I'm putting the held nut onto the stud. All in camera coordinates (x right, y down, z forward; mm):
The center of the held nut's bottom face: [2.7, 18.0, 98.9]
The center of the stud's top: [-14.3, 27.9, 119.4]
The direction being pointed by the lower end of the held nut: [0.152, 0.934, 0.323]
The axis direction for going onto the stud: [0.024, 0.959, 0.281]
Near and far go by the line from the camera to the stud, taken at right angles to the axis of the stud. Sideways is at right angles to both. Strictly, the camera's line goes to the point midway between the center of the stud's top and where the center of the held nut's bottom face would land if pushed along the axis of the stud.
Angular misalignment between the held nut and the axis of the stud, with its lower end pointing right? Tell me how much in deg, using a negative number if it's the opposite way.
8

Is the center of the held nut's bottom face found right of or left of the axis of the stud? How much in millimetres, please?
16.1 mm right

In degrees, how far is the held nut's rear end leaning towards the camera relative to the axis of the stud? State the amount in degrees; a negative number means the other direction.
2

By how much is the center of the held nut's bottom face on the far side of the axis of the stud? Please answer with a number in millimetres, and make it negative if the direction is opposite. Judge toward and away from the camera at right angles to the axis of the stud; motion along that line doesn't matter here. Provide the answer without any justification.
-18.1
